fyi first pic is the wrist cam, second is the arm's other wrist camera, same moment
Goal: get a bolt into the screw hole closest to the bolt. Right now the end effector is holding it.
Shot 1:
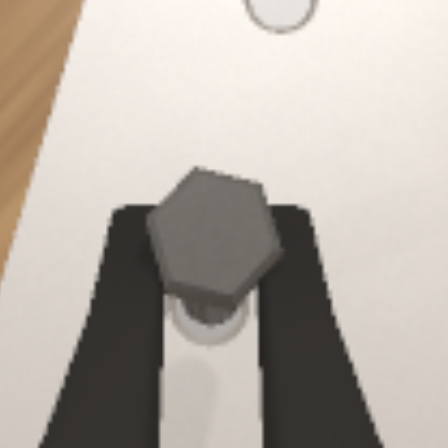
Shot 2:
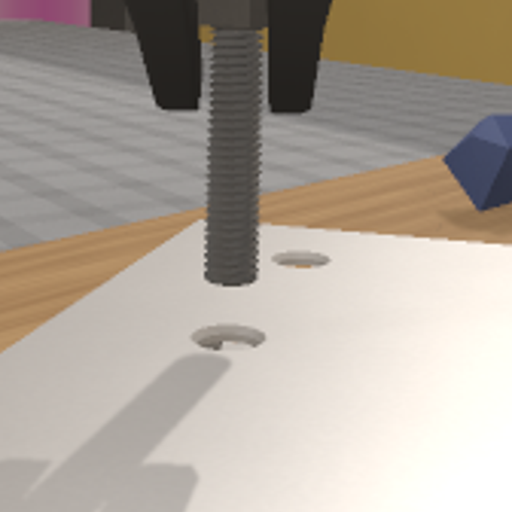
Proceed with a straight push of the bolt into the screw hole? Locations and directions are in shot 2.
Yes. It's lined up and straight, so push it straight in.
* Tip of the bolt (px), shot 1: (211, 293)
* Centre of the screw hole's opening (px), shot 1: (209, 303)
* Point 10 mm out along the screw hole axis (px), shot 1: (209, 287)
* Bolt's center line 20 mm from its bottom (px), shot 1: (212, 258)
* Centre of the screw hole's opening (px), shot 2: (228, 337)
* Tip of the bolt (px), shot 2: (231, 278)
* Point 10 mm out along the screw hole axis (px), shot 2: (230, 245)
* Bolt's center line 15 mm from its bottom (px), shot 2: (234, 139)
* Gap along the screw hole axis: 6.4 mm
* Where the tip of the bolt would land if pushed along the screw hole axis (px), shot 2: (229, 337)
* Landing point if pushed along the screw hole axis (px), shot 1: (211, 303)
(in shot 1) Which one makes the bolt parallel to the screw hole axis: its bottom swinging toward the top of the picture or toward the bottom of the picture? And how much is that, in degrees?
0°
